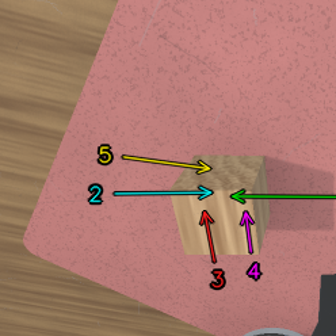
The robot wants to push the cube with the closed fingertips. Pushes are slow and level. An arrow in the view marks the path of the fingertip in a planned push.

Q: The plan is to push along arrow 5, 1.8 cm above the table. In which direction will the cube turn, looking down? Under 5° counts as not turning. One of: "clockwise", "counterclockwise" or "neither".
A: clockwise
